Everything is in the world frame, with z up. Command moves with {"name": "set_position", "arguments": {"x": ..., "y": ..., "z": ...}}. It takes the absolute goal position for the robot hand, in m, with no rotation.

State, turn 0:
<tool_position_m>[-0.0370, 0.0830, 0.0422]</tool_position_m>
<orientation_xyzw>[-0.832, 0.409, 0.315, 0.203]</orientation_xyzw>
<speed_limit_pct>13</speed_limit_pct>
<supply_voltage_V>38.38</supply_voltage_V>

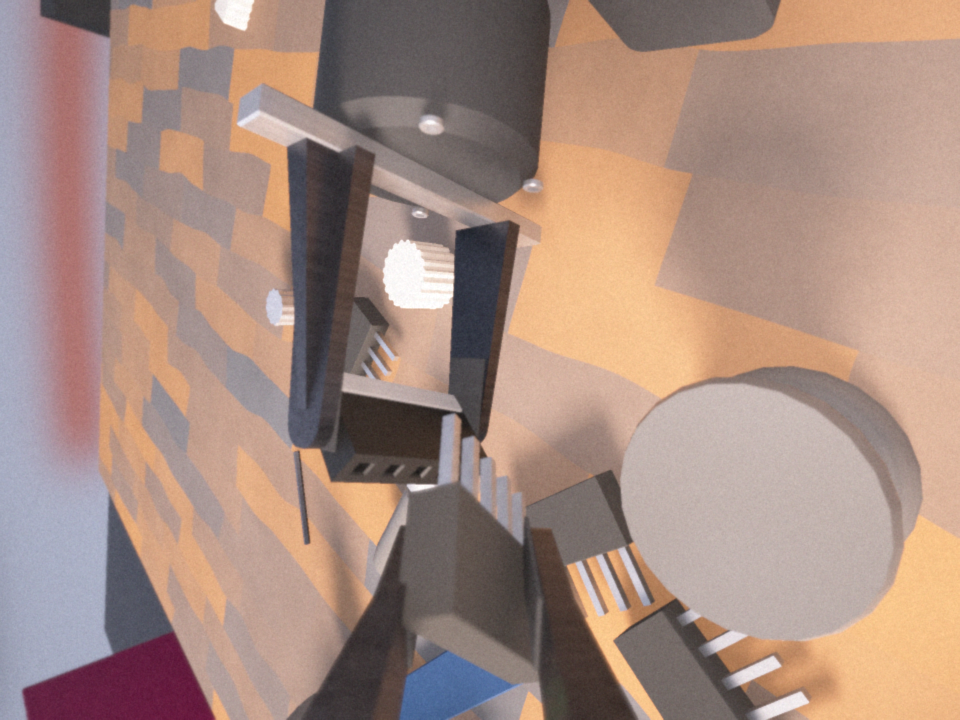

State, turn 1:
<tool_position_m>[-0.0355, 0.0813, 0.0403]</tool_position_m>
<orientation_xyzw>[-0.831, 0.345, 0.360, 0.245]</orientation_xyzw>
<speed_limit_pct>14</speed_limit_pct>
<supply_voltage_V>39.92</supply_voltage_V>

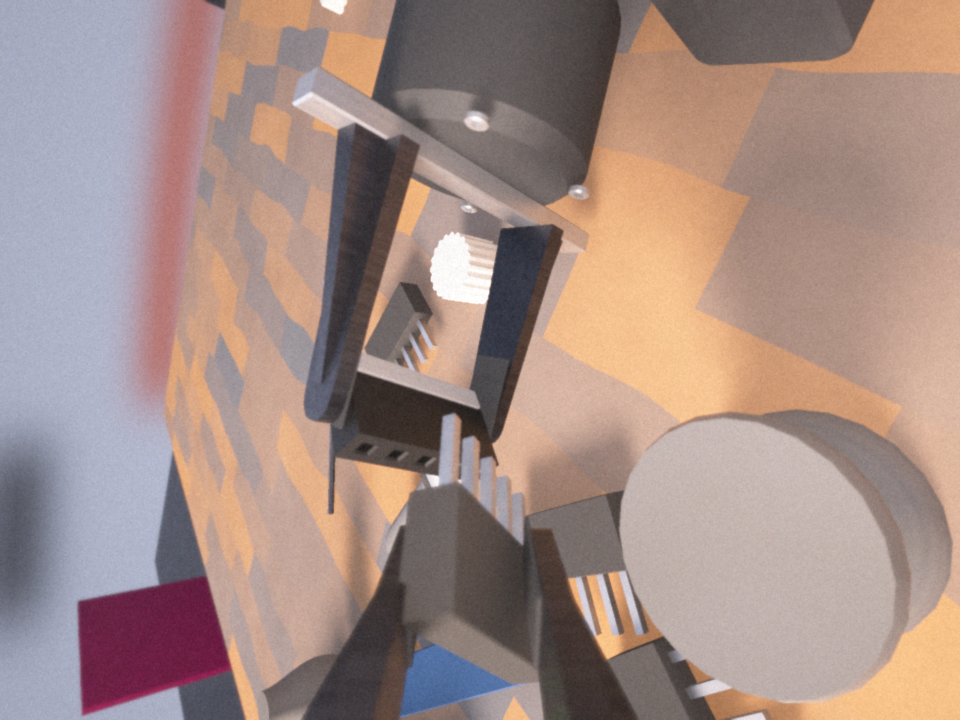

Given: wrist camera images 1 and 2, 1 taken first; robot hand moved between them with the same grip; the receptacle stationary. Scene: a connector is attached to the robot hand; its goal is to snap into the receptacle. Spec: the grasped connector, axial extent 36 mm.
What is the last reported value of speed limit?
14%
